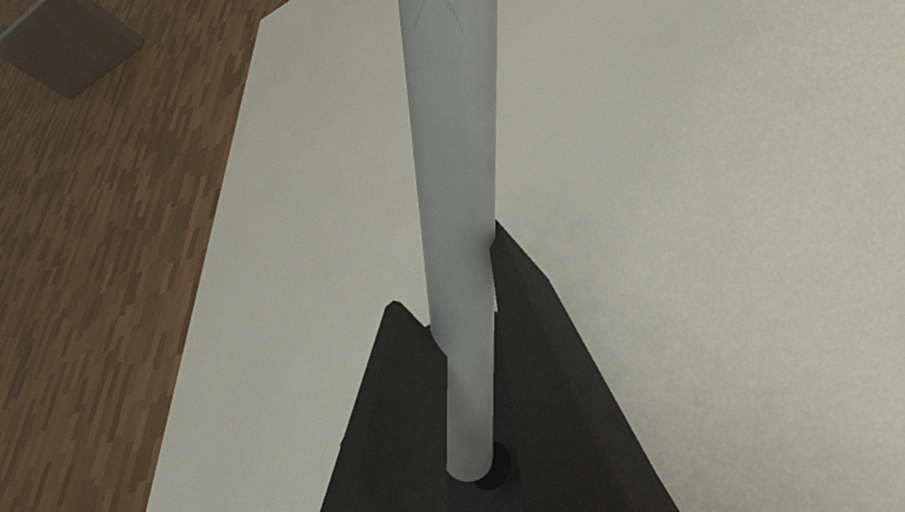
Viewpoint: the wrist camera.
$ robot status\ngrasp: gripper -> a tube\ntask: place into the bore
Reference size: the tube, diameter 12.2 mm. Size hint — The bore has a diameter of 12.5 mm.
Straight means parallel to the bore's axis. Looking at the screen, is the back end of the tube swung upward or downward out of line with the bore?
upward
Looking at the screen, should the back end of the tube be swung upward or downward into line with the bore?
downward
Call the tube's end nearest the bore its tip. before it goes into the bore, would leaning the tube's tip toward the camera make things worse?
no
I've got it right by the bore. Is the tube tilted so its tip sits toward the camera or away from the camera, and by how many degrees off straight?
Tip away from the camera, 25°
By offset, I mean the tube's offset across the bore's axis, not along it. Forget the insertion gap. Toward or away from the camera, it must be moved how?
Toward the camera
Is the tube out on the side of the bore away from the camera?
Yes
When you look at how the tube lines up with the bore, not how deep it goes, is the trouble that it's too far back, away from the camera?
Yes
